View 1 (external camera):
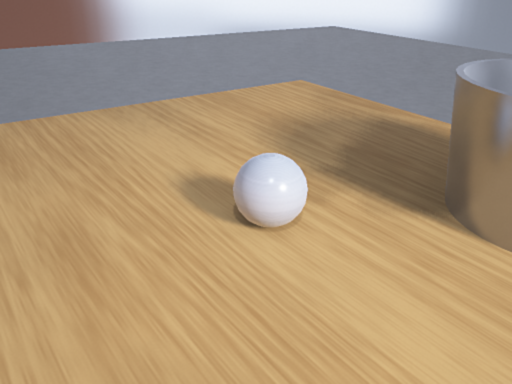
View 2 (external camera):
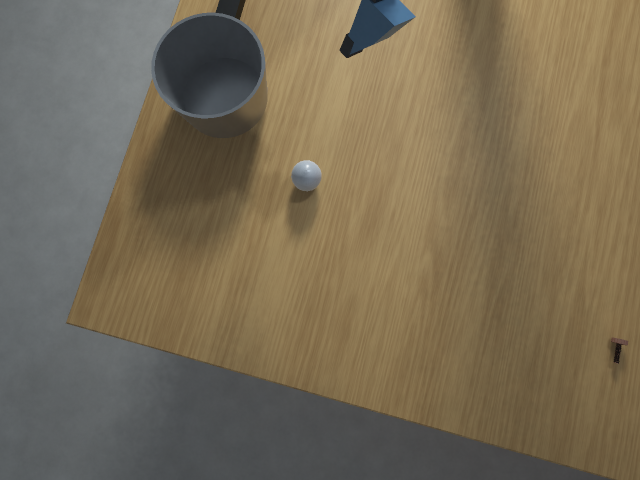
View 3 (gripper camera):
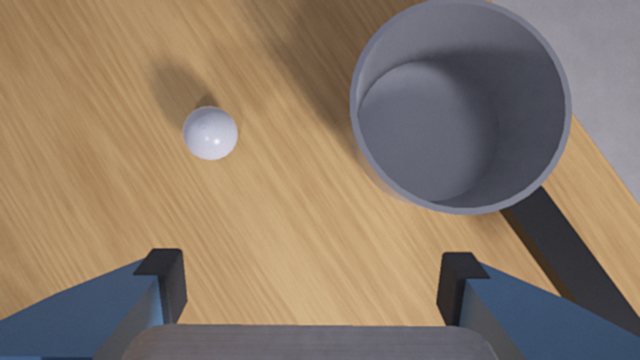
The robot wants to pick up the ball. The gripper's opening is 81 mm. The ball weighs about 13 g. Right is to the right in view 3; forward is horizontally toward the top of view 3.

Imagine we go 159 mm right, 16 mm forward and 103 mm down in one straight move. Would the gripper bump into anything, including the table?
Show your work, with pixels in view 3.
Path of the gripper's tip: (312, 277) to (589, 225)
Height above the table: 146 mm to 44 mm
After 154 mm, a finger hits the pan at (467, 213).
Answer: Yes
